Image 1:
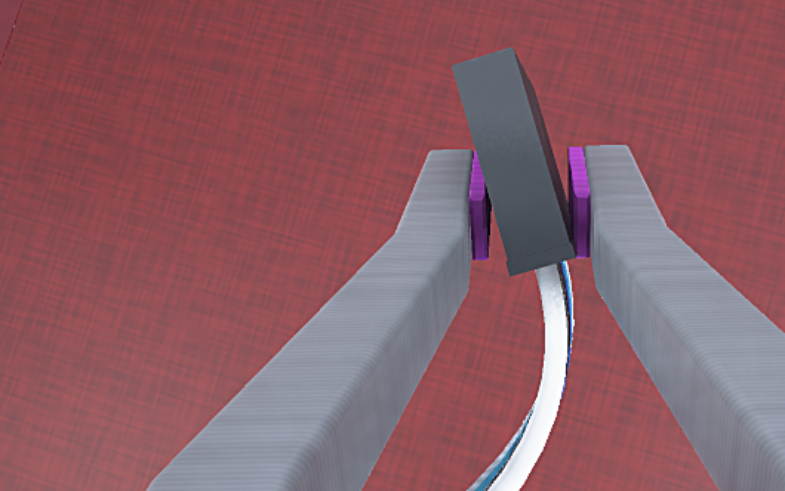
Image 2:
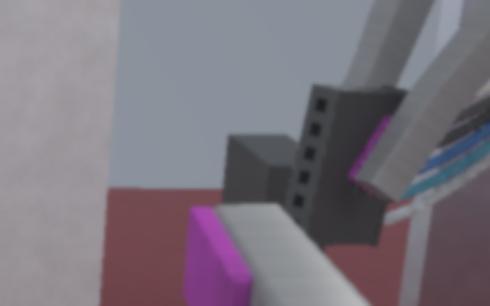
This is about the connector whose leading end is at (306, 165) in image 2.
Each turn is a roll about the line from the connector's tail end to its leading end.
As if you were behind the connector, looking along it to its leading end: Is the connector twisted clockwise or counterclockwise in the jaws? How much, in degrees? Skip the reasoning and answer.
Counterclockwise, 5°
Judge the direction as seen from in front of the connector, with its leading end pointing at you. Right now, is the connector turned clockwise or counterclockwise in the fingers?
Clockwise
